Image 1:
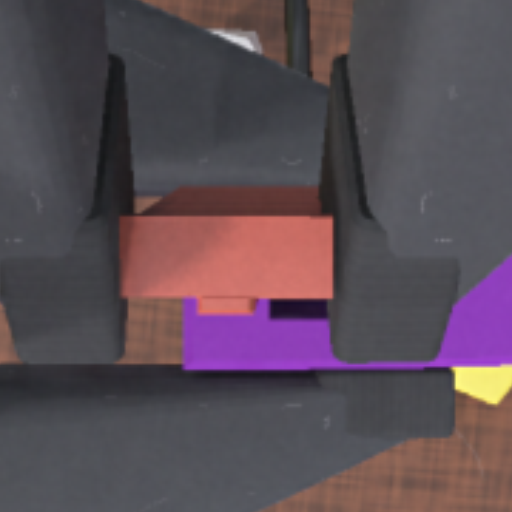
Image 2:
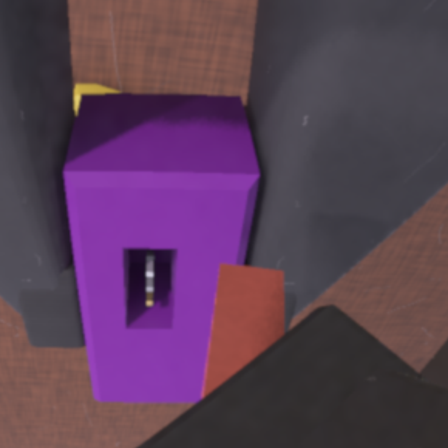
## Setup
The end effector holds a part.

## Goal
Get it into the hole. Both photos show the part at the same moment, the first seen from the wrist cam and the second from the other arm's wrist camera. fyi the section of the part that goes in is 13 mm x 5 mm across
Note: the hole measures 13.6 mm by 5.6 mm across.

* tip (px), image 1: (250, 212)
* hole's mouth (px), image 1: (333, 293)
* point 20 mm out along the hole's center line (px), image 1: (360, 299)
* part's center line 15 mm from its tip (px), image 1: (238, 233)
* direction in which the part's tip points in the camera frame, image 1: [0.09, -0.16, 0.98]
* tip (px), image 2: (241, 321)
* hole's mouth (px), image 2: (149, 292)
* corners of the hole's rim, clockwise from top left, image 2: (122, 247), (177, 248), (172, 329), (125, 328)
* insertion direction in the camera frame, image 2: [0.00, -0.75, 0.66]
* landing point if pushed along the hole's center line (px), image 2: (230, 233)
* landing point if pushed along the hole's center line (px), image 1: (246, 217)

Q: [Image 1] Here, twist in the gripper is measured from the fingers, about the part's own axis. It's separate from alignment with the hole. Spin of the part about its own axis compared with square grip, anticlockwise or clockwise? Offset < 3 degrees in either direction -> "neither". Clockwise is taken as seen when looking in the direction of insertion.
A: neither

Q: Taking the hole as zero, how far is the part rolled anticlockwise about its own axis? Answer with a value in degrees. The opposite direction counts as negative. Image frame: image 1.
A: 0

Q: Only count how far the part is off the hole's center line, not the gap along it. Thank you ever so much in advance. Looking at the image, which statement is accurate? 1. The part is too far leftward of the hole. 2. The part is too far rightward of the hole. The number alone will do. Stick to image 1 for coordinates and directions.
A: 1

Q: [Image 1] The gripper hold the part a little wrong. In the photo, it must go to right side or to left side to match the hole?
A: Right side

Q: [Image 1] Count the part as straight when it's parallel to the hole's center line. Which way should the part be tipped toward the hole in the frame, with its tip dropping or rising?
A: dropping

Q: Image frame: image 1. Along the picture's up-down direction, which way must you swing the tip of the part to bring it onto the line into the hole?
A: Downward

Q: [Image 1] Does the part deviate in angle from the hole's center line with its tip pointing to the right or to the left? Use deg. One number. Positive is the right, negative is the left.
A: 6

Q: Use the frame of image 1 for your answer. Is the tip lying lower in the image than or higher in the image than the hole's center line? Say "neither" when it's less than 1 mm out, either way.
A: higher
